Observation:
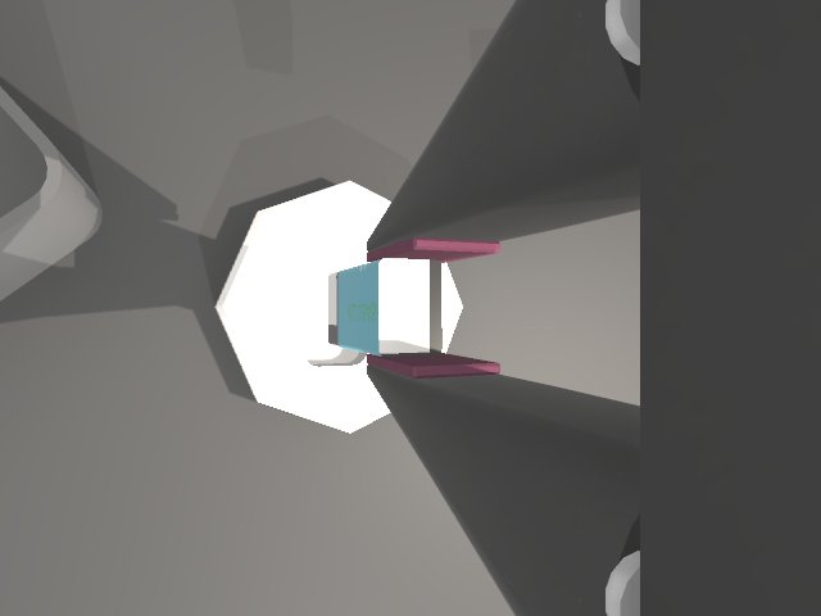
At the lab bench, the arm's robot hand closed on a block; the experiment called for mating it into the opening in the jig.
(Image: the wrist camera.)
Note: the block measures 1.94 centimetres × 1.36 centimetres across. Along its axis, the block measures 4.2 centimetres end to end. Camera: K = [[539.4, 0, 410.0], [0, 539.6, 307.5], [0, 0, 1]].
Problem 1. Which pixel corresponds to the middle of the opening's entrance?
(336, 324)
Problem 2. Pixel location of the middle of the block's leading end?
(352, 309)
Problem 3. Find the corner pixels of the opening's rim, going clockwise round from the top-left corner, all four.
(303, 281), (367, 282), (367, 364), (303, 367)
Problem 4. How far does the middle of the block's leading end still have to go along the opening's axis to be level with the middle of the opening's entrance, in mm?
Can't tell exactly when looking along the axis: probably 22 to 40 mm. A look from the side would help.
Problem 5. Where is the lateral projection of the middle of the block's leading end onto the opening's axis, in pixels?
(360, 326)
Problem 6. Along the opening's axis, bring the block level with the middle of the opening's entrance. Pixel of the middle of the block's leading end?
(329, 309)
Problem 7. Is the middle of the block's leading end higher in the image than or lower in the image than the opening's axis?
higher
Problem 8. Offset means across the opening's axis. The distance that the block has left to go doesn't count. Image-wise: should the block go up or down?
Down
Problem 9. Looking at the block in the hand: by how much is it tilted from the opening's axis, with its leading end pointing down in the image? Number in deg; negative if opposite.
0.3
